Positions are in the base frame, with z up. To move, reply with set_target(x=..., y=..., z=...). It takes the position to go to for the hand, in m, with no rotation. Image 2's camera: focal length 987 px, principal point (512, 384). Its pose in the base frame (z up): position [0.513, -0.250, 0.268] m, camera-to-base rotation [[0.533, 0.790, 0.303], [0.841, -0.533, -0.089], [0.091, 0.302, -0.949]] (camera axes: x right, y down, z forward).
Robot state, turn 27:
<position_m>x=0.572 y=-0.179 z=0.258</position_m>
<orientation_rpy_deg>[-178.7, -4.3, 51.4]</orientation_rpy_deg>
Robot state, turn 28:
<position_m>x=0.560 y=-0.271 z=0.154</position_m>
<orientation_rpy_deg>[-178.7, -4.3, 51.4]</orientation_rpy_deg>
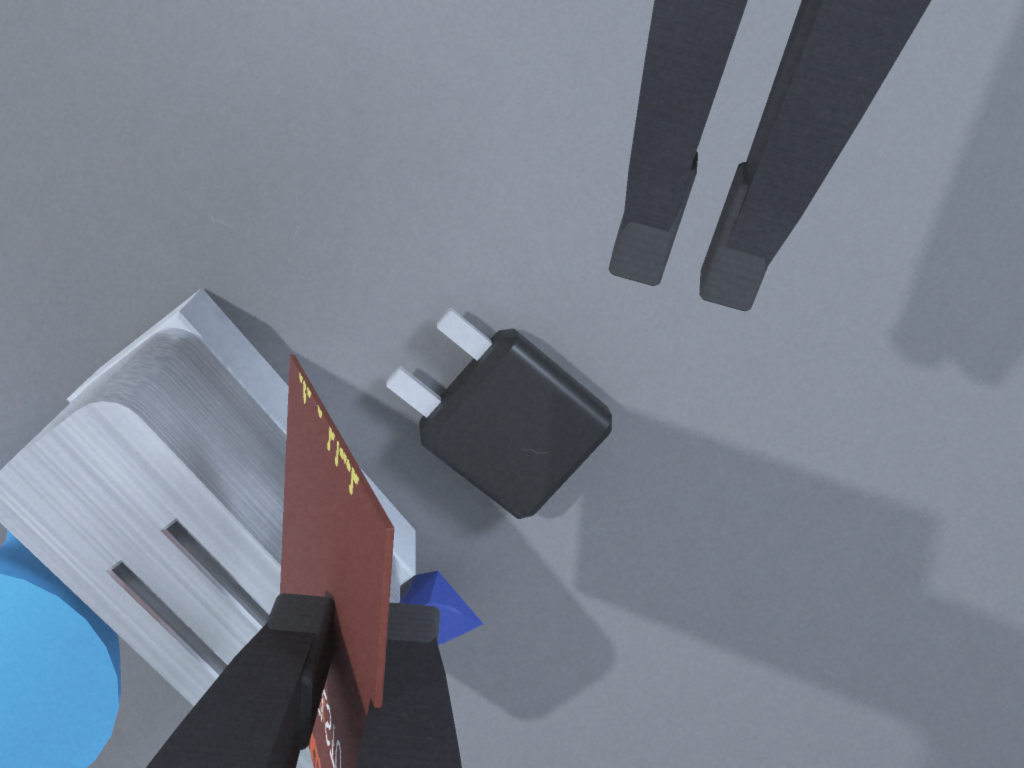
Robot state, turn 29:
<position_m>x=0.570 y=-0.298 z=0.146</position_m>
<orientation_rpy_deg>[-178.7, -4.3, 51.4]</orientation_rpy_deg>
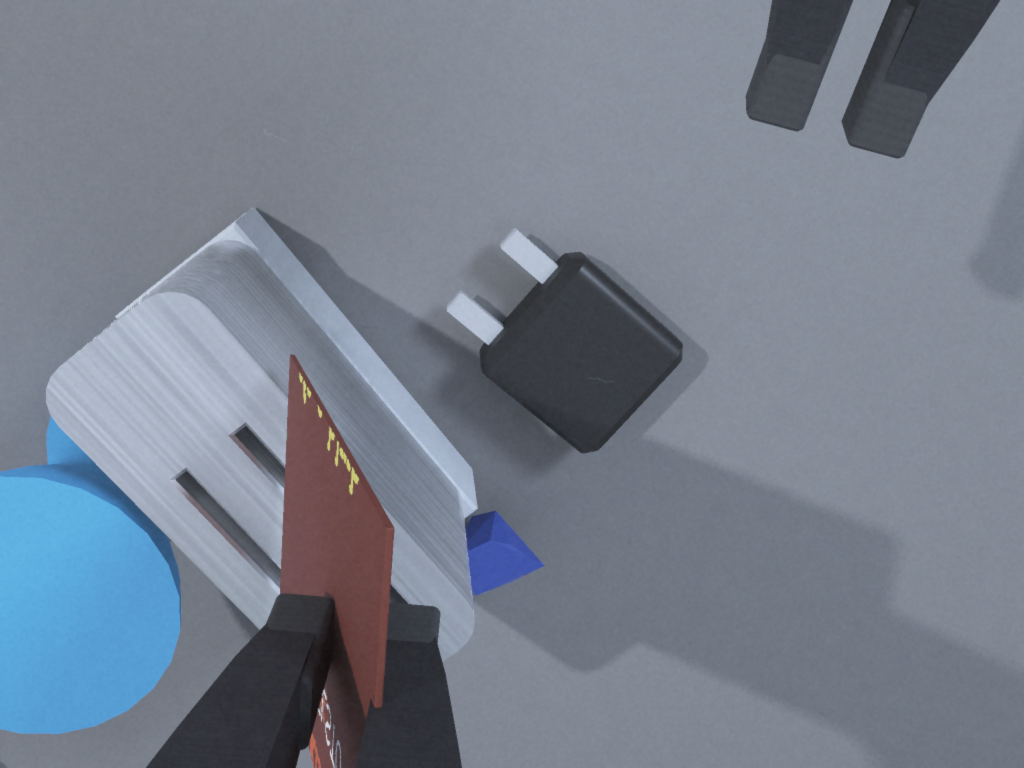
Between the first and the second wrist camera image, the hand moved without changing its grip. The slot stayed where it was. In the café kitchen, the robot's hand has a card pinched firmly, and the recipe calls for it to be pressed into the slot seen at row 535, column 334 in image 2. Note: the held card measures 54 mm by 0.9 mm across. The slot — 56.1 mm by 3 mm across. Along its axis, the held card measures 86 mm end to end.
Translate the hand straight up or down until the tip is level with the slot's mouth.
set_target(x=0.570, y=-0.298, z=0.144)
